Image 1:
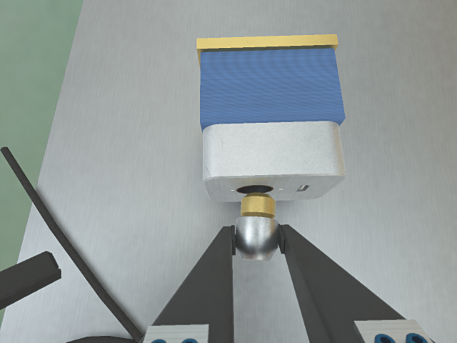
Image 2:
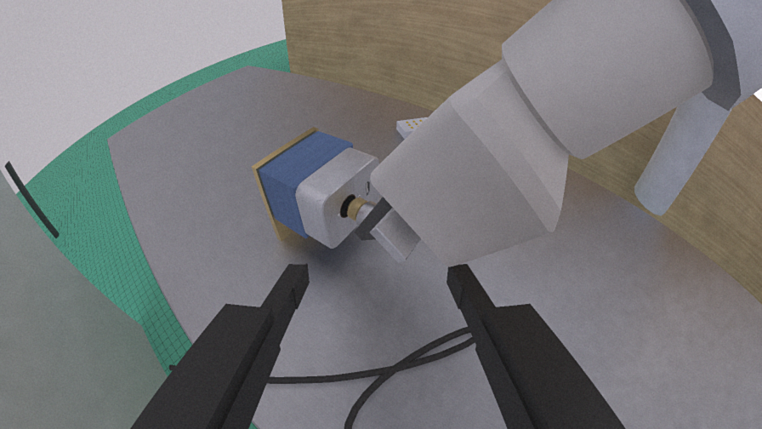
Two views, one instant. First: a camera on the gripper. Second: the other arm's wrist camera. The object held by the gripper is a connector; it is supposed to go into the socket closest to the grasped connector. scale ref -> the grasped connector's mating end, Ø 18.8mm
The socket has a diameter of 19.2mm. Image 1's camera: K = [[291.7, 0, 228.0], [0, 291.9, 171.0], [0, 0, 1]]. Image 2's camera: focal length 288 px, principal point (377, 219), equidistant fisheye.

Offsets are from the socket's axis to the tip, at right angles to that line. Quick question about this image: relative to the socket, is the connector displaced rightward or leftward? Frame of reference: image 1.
It's displaced rightward.

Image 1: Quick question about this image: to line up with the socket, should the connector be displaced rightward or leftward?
It should be displaced leftward.

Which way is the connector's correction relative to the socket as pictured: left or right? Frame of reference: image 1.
Left

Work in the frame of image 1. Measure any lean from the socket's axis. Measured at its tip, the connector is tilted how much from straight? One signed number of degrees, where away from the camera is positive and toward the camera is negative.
+2.7°

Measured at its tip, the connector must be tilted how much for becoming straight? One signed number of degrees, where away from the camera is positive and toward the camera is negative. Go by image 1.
-2.7°

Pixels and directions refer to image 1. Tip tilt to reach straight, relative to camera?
2.7° toward the camera.

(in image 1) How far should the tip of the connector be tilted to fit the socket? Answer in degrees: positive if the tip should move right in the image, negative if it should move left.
-5.9°
